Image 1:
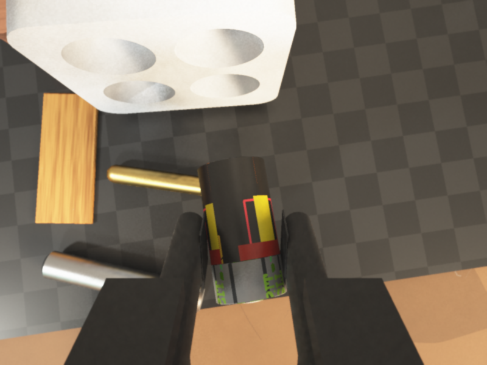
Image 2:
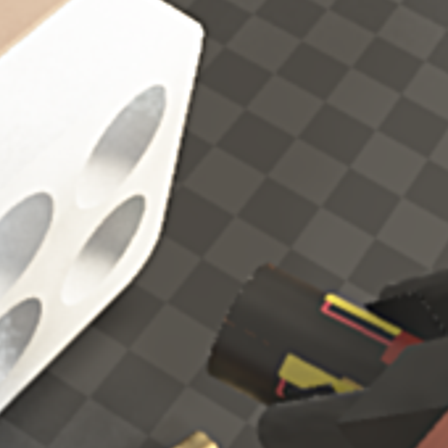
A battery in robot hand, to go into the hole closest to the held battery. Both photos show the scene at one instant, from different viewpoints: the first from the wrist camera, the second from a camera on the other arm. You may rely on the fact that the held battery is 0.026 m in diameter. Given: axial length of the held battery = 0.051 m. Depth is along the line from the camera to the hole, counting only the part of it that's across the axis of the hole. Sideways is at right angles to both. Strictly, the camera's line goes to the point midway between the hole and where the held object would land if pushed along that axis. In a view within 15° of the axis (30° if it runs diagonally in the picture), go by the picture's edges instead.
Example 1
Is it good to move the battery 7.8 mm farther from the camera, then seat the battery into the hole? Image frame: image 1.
Not yet. Swing the battery's rear end 5 deg left and 4 deg farther from the camera, pivoting on its tip. Then make that move, and guide it straight in.
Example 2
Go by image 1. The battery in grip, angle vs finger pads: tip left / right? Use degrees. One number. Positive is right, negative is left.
-9
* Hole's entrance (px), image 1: [225, 87]
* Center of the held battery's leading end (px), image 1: [230, 164]
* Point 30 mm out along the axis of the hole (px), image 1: [230, 158]
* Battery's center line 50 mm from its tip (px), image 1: [251, 297]
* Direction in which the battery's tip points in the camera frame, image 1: [-0.16, -0.97, 0.17]
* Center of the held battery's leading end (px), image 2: [238, 318]
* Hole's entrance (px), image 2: [105, 249]
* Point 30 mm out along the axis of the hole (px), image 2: [217, 328]
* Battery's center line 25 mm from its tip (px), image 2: [345, 375]
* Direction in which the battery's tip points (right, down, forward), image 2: [-0.83, -0.40, 0.39]
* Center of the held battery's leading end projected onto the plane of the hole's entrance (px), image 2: [109, 228]
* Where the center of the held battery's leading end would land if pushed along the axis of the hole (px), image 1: [224, 80]
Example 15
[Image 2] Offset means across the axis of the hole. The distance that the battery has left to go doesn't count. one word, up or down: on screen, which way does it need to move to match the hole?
down
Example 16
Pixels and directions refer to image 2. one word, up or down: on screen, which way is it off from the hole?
up
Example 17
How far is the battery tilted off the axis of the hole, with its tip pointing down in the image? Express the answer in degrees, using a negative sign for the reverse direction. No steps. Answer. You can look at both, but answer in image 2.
+7
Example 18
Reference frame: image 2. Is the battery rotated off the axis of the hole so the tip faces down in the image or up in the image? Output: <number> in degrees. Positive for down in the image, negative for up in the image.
+7
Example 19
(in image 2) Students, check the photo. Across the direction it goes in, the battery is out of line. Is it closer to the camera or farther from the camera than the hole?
Closer
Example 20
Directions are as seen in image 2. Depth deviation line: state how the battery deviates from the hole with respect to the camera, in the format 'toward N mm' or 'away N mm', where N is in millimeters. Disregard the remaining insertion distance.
toward 6.5 mm
